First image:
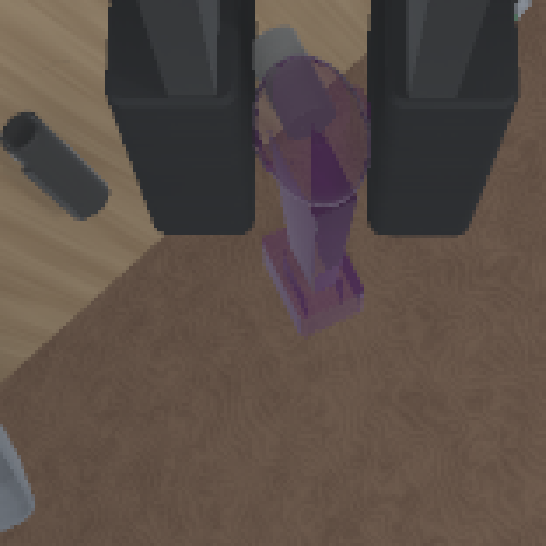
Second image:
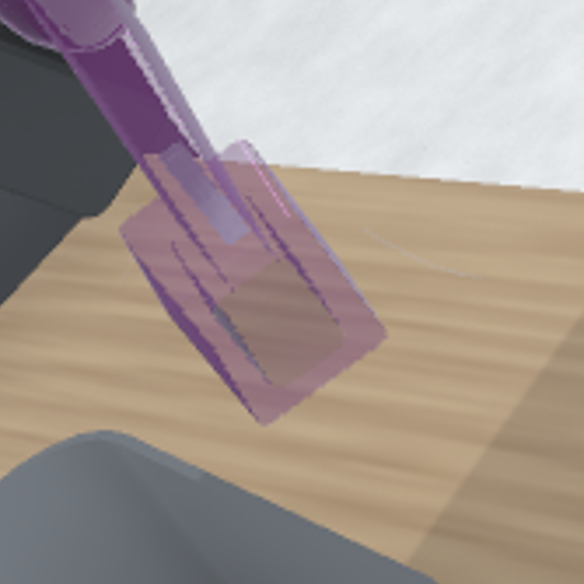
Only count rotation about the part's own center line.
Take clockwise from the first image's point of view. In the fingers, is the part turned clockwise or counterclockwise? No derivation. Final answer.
Counterclockwise
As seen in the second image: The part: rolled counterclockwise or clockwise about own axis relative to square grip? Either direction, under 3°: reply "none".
Clockwise
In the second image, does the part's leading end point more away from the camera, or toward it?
Toward
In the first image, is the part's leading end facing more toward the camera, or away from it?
Away
